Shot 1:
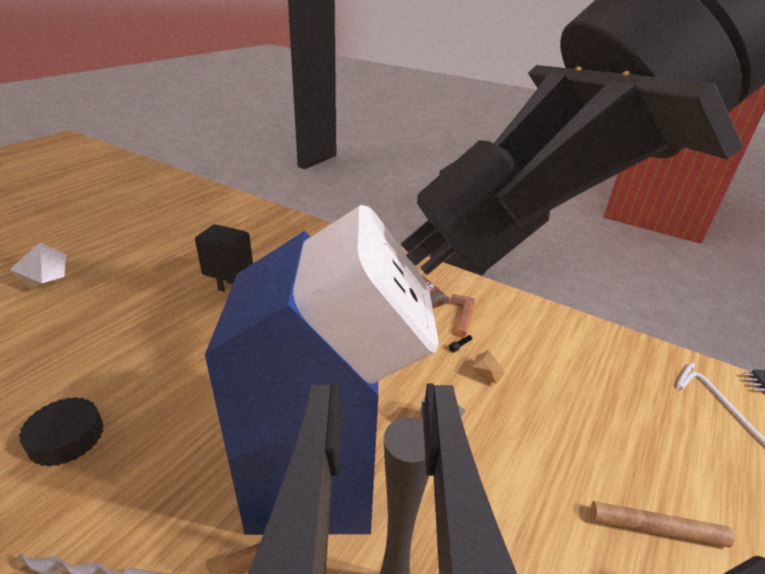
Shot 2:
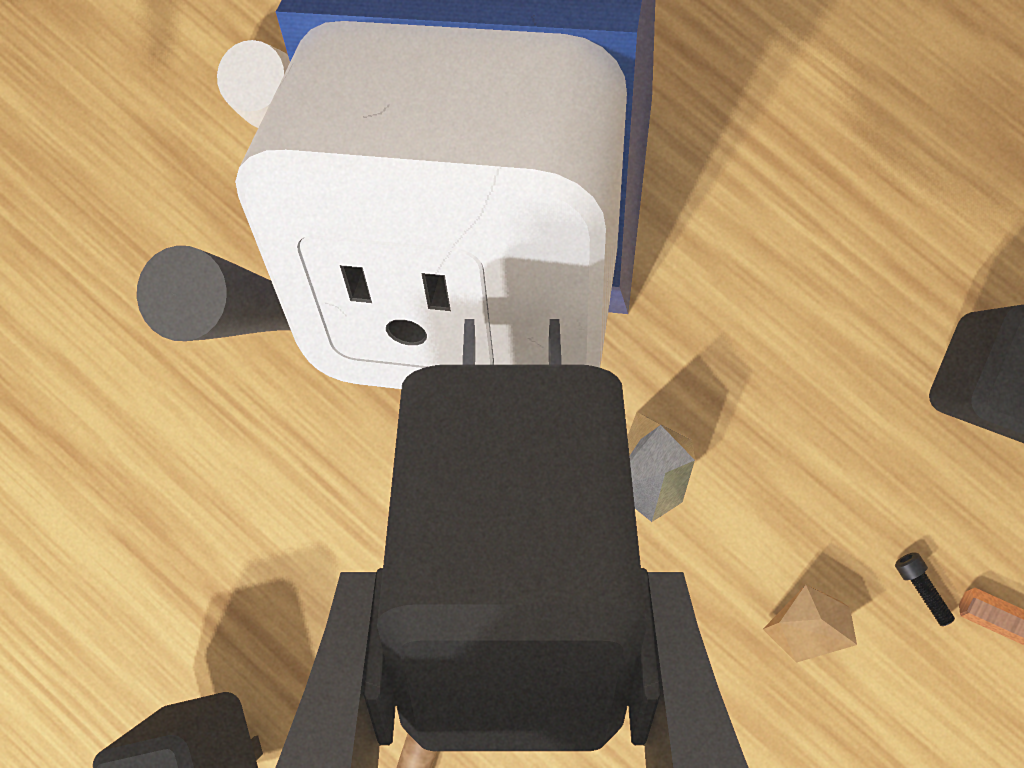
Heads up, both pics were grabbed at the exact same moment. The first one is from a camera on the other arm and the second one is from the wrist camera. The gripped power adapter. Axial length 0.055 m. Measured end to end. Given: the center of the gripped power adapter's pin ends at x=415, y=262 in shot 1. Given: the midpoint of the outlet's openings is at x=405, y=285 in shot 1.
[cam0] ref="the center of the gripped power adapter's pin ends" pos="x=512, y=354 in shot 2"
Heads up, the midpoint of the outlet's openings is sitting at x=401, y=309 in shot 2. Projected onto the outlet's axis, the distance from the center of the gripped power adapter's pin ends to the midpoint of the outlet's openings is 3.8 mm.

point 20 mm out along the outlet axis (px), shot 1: x=449, y=260
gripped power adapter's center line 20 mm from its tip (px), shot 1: x=451, y=232
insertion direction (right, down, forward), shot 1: [-0.83, 0.47, 0.30]
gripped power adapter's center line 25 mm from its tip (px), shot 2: x=512, y=487
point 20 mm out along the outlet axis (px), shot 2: x=368, y=415
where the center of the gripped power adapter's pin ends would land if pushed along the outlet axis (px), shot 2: x=516, y=335
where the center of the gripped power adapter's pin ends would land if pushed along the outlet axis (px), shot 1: x=407, y=266
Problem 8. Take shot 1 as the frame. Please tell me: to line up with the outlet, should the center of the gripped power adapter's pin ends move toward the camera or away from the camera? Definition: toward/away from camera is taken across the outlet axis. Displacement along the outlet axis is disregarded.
toward
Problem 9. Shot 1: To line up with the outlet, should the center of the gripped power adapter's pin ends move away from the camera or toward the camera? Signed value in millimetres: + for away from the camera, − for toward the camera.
-18
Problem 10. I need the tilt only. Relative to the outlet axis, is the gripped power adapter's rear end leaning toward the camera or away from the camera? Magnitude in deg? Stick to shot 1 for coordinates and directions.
5.5 degrees away
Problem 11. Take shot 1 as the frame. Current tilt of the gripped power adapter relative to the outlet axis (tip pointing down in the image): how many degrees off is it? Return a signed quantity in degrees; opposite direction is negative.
10.3
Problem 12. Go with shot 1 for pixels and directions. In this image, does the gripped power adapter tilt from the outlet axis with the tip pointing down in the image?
yes
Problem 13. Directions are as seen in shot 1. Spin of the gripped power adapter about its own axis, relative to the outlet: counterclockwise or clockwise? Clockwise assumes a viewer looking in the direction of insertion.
clockwise
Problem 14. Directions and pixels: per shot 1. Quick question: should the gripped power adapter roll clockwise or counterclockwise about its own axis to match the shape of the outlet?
counterclockwise
